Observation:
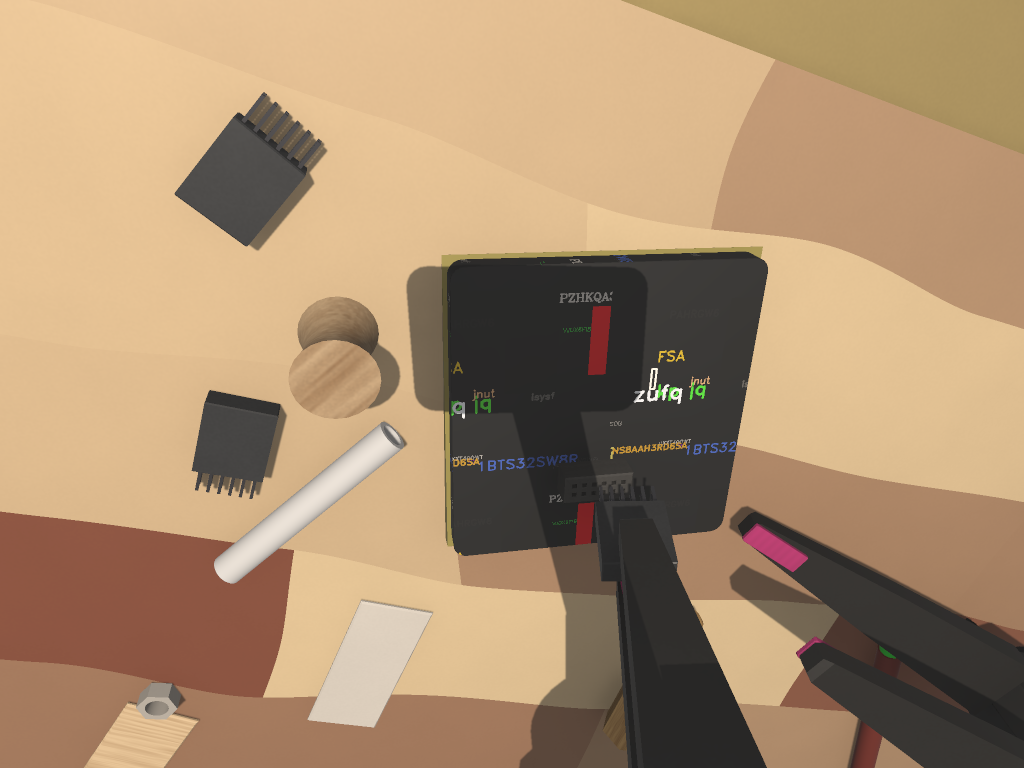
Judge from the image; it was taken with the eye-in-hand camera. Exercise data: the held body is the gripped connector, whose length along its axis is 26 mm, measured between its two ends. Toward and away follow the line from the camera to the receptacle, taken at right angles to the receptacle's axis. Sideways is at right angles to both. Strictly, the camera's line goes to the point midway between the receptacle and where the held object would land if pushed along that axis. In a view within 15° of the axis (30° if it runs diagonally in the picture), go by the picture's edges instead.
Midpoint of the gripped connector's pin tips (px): x=626, y=491
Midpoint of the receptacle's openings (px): x=599, y=488
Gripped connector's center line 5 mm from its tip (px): x=628, y=505
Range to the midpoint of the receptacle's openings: 18.2 cm
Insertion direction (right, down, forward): [-0.18, -0.42, 0.89]
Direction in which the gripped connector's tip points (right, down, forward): [0.02, -0.56, 0.83]
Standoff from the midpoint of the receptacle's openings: 3.2 mm
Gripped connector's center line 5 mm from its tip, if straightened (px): x=632, y=502
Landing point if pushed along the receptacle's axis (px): x=622, y=484
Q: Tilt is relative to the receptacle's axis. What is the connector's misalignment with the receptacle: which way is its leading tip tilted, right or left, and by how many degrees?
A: Right, 14 degrees
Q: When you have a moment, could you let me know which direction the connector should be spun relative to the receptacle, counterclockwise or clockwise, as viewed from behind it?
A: Clockwise
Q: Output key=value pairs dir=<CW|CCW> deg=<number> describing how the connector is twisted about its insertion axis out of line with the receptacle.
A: dir=CCW deg=4
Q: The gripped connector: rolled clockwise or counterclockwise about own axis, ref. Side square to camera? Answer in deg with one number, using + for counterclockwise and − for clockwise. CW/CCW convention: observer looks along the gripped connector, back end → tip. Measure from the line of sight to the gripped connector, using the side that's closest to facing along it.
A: -10
